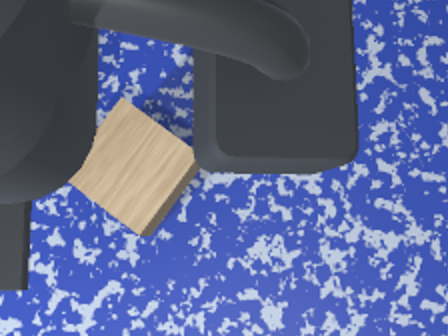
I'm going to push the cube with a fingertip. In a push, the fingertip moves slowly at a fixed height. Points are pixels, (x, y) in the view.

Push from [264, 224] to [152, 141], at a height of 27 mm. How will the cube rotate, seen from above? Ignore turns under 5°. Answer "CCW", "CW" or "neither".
CCW
